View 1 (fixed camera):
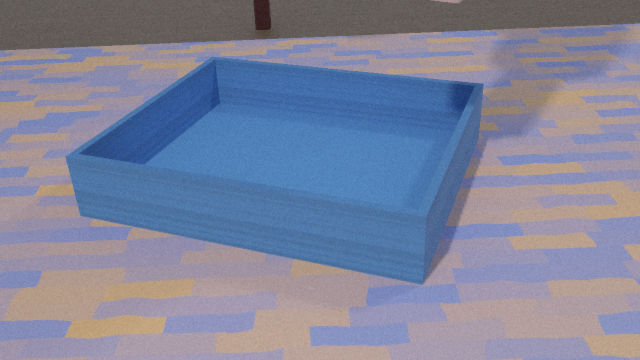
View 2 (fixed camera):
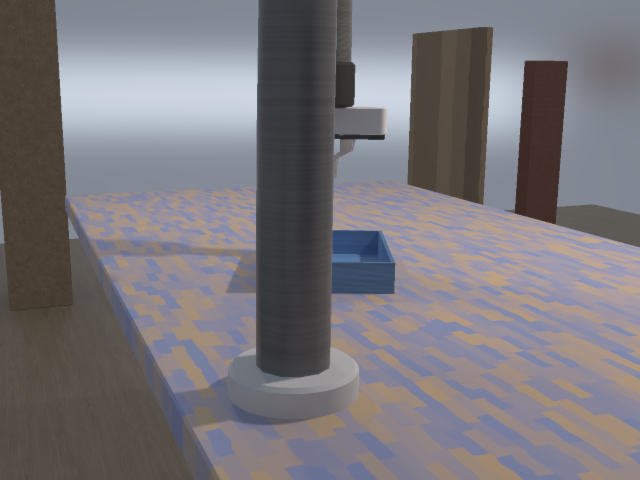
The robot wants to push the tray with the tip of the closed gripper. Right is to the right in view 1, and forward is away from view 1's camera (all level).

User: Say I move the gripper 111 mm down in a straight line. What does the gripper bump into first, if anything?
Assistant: The tray
